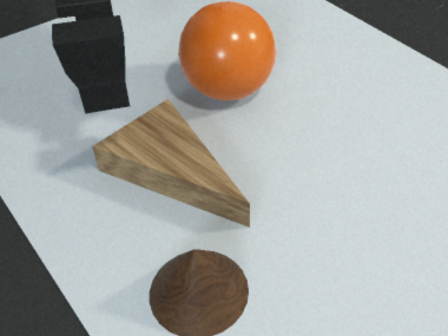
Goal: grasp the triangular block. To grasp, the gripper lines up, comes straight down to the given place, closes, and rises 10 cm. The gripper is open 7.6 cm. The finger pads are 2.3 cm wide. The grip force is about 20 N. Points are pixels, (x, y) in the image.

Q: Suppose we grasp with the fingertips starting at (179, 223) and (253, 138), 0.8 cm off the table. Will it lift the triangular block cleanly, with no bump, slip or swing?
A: Yes
